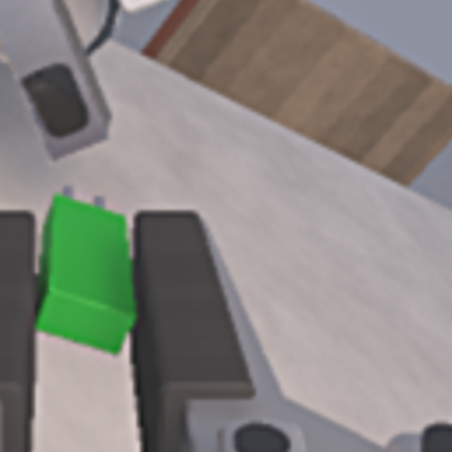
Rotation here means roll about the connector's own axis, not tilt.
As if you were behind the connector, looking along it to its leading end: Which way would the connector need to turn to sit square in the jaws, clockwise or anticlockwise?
anticlockwise
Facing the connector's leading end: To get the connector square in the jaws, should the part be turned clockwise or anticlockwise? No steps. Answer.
clockwise
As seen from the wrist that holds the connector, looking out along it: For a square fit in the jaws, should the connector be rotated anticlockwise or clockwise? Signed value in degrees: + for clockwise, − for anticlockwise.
-19
